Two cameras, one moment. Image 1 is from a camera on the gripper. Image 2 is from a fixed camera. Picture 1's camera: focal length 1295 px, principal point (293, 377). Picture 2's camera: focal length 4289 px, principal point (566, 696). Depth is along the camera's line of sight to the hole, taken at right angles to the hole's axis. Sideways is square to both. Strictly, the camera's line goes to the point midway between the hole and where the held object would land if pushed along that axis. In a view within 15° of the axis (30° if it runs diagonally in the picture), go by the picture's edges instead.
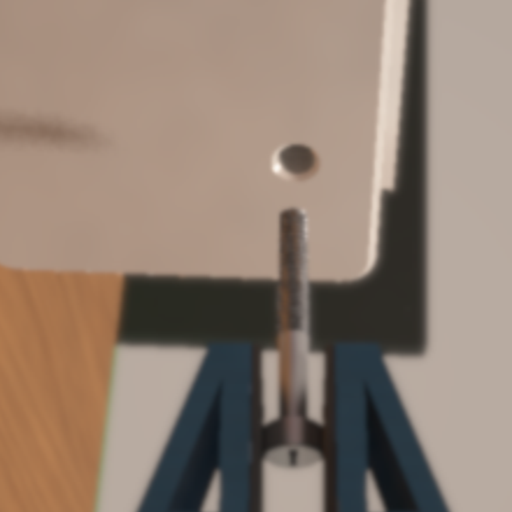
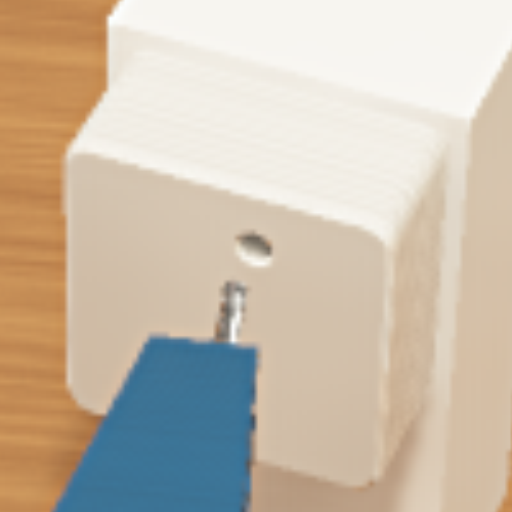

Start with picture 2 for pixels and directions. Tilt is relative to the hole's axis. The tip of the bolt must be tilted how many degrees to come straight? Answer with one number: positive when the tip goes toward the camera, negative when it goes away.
+8°
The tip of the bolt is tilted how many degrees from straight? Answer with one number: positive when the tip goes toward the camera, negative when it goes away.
-8°
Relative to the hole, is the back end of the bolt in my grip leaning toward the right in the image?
Yes
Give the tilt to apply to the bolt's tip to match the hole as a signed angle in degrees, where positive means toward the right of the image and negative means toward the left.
+12°
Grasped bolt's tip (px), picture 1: (293, 215)
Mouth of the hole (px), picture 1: (296, 162)
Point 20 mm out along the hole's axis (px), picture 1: (286, 295)
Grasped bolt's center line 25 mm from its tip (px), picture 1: (293, 437)
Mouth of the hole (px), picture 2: (254, 249)
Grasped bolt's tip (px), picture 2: (235, 289)
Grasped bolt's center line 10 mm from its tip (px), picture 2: (225, 341)
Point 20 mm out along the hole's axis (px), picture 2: (194, 351)
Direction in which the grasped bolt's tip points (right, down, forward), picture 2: [0.07, -0.69, 0.72]
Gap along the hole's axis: 7.7 mm
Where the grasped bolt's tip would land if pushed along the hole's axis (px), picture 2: (258, 250)
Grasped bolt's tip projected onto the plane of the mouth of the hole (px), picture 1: (296, 167)
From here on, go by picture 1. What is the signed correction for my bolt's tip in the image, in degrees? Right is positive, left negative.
3°
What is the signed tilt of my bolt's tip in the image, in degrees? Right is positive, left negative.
-3°
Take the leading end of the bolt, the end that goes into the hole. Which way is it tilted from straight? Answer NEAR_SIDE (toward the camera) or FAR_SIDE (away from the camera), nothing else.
NEAR_SIDE
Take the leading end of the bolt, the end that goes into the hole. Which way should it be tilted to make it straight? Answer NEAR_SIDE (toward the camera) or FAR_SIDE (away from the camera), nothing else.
FAR_SIDE
